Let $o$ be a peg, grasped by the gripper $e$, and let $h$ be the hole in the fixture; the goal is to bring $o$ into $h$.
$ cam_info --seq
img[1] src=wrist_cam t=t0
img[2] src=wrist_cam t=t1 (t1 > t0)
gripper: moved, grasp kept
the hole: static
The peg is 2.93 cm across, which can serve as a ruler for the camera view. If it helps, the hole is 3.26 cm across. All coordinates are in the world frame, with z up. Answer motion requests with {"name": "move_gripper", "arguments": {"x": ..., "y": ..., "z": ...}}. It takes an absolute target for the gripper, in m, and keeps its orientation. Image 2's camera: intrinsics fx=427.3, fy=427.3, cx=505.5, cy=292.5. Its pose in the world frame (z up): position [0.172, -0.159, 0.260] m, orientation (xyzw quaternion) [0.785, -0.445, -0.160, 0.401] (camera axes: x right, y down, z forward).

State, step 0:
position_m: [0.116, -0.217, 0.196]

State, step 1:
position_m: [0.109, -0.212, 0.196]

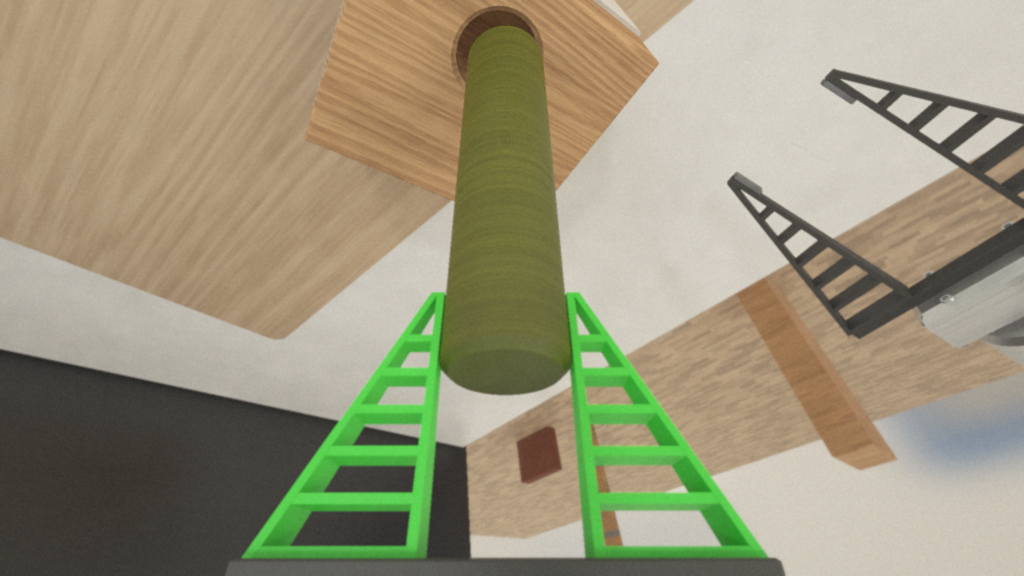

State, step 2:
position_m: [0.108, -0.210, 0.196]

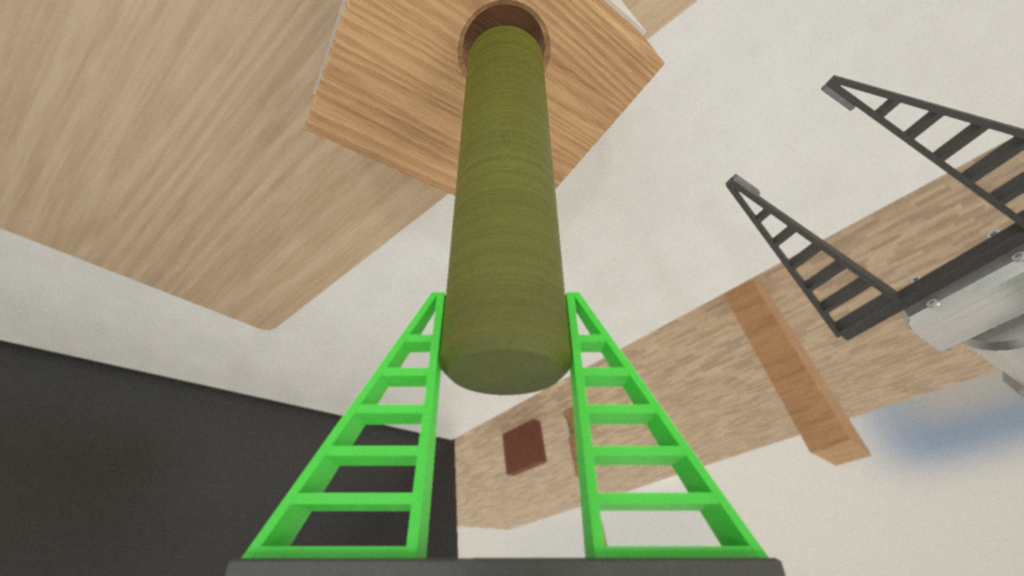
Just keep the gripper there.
{"name": "move_gripper", "arguments": {"x": 0.108, "y": -0.210, "z": 0.196}}

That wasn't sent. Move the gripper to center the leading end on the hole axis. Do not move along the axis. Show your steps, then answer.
Now at [0.108, -0.210, 0.196]
Move by [0.002, 0.001, 0.000]
x: 0.108 + 0.002 = 0.110
y: -0.210 + 0.001 = -0.209
z: 0.196 + 0.000 = 0.196
Answer: {"name": "move_gripper", "arguments": {"x": 0.110, "y": -0.209, "z": 0.196}}

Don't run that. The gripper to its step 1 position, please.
{"name": "move_gripper", "arguments": {"x": 0.109, "y": -0.212, "z": 0.196}}
